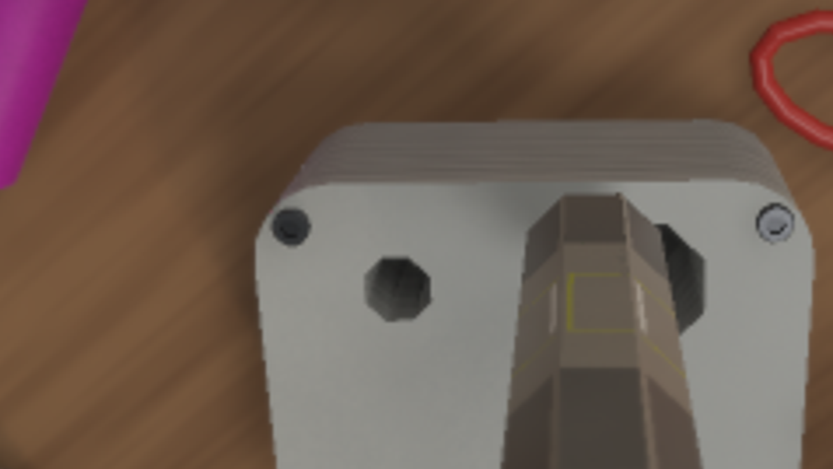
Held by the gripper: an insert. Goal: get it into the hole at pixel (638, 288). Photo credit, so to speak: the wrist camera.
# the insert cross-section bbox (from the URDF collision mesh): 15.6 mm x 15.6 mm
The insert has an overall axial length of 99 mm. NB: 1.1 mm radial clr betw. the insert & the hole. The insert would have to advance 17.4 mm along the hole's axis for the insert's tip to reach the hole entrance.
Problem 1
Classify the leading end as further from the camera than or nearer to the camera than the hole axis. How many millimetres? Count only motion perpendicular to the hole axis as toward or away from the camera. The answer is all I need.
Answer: Nearer, 10.9 mm

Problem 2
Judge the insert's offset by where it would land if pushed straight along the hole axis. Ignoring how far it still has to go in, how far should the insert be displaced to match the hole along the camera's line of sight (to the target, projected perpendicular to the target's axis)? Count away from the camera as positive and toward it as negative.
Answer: +10.9 mm

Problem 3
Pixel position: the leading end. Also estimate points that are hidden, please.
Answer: (593, 254)

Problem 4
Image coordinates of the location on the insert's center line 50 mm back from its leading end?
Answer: (599, 439)

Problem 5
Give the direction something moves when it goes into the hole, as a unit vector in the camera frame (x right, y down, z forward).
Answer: [0.01, -0.42, 0.91]

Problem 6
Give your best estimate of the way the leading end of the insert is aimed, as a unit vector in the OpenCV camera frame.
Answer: [0.01, -0.42, 0.91]

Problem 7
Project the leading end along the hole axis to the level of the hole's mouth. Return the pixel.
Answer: (592, 212)

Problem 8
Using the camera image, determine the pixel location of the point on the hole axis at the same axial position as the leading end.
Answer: (643, 336)

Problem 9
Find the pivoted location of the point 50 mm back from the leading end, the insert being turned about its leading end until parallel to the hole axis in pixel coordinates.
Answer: (599, 439)
